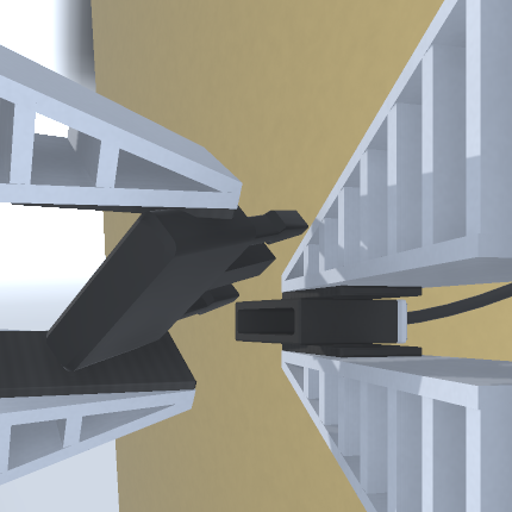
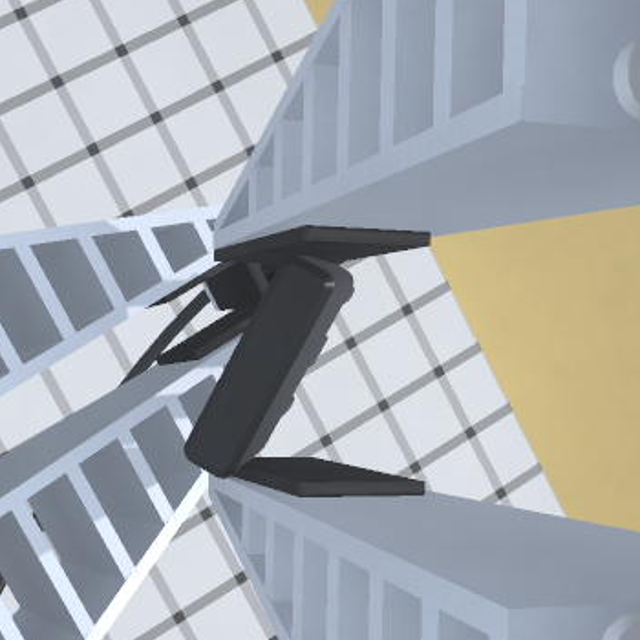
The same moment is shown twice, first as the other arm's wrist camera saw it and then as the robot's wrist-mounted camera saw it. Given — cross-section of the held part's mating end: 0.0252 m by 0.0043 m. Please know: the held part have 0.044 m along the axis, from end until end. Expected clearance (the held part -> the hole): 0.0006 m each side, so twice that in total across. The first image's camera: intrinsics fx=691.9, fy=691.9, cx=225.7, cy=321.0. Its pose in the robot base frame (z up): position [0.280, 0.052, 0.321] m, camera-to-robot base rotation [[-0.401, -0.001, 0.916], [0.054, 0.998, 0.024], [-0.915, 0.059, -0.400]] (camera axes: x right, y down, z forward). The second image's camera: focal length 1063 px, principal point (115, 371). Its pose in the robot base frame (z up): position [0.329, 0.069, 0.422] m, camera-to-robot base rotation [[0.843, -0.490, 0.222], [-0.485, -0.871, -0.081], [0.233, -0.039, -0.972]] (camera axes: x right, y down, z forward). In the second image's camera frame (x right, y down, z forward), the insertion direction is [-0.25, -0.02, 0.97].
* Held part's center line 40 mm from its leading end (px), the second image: (261, 367)
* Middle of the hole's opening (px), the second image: (328, 241)
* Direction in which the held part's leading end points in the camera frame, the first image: [0.54, -0.20, 0.82]
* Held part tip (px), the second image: (310, 344)
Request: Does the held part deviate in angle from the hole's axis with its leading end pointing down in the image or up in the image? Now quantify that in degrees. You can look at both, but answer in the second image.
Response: Up, 0.4°
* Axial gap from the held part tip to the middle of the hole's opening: 7.9 mm
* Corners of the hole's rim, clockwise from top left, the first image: (237, 309), (294, 307), (294, 335), (237, 333)
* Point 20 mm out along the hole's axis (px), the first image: (174, 321)
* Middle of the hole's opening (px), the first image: (263, 321)
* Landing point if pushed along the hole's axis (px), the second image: (290, 344)
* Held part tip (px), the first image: (262, 257)
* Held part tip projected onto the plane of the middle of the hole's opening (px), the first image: (298, 259)
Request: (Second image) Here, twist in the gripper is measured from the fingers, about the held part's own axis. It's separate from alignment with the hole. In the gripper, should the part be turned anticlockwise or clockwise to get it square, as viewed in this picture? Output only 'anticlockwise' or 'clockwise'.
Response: anticlockwise
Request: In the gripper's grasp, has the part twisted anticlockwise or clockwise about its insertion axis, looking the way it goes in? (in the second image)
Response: Clockwise
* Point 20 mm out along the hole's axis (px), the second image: (387, 228)
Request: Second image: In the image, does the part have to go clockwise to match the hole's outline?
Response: Yes.
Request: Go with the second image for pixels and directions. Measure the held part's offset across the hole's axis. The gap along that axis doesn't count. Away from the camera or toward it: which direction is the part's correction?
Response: Away from the camera.
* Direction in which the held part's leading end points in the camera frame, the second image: [0.33, -0.10, 0.94]
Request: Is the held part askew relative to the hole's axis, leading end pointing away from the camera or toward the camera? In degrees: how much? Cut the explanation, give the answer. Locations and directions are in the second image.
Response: Away, 34.1°
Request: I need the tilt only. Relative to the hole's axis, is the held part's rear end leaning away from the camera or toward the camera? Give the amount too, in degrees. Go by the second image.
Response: Toward, 34.1°
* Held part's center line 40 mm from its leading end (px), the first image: (120, 293)
